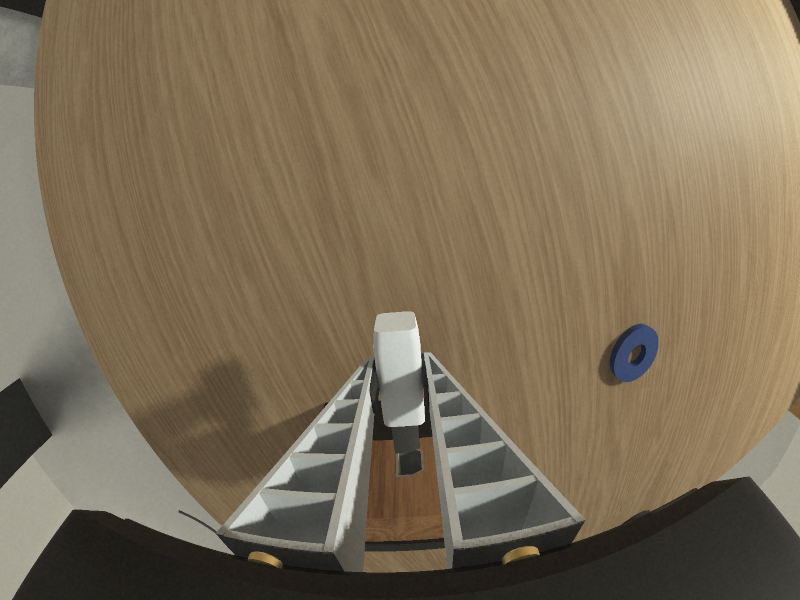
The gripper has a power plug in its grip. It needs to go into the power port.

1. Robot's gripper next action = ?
It's lined up and straight, so guide it straight in.

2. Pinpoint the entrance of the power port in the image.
(409, 461)

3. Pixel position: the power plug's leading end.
(407, 439)

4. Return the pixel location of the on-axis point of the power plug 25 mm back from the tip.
(402, 392)

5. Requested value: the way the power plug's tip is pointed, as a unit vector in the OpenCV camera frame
[0.09, 0.95, 0.31]

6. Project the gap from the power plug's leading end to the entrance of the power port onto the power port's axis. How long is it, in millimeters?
13.6 mm

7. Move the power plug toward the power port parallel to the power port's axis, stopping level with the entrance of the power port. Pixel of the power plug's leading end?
(409, 461)
